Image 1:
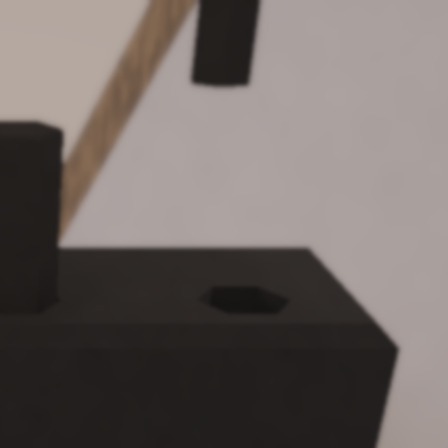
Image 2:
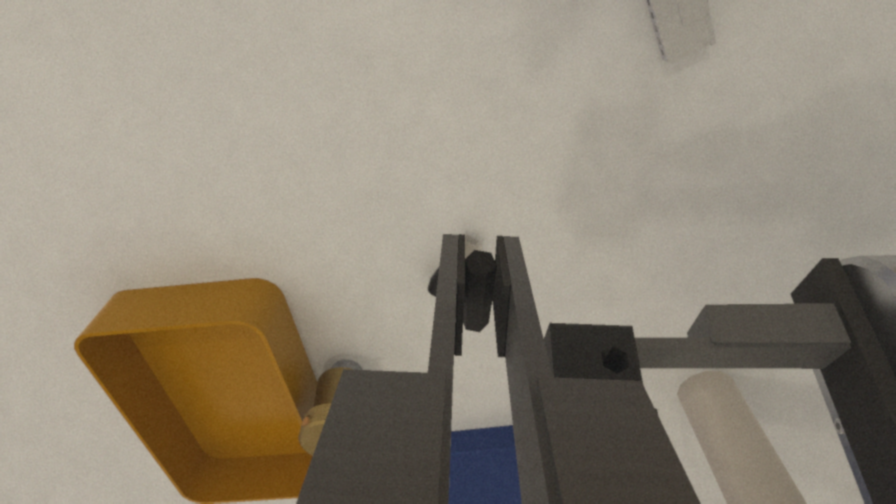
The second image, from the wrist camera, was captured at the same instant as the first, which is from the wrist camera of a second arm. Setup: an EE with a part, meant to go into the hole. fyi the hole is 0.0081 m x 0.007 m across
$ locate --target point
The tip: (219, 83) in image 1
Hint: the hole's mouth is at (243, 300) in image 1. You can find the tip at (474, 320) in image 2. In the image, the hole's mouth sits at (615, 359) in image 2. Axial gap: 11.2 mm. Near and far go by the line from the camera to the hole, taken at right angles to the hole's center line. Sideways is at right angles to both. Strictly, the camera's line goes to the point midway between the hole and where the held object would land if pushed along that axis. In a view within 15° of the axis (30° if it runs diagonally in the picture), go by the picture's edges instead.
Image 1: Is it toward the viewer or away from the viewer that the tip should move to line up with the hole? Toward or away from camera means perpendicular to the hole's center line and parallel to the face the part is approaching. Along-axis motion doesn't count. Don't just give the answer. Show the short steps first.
Image 1: tip at (219, 83), hole at (243, 300)
Image 2: tip at (474, 320), hole at (615, 359)
Let g be the gap along the axis, d the offset away from image 1's camera, and s the offset to the right in image 1
s ≈ -4.9 mm
In image 1 it looks 23.2 mm out along the axis: 0.94 g + 0.33 d + 0.01 s = 23.2
In image 2 it looks -33.5 mm across the axis (right is positive): -0.92 d - 0.4 s = -33.5
Solving: g = 11.2 mm, d = 38.5 mm
=> Toward

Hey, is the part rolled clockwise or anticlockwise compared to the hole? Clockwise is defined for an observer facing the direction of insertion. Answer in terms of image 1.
Anticlockwise

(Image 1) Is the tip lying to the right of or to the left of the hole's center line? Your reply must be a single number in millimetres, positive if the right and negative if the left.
-4.9
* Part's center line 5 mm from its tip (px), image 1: (225, 34)
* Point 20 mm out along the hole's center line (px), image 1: (280, 48)
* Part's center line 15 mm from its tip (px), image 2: (477, 291)
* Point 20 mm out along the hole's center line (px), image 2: (637, 326)
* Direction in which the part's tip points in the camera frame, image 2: [0.00, 0.58, 0.82]
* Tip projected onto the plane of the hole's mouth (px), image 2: (473, 339)
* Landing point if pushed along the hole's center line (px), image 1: (207, 185)
